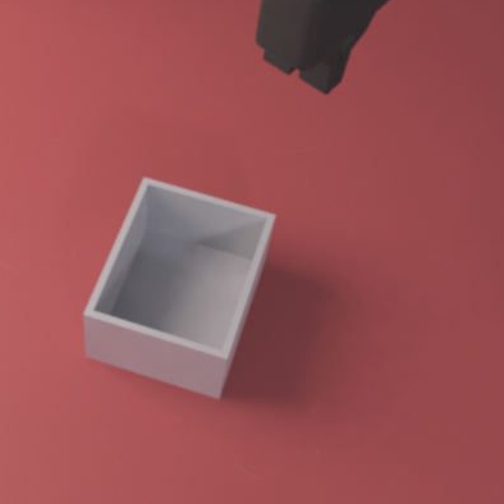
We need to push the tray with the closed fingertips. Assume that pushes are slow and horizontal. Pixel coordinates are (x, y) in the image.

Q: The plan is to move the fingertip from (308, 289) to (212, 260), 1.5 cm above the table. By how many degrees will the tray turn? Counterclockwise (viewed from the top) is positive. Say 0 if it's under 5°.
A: 24
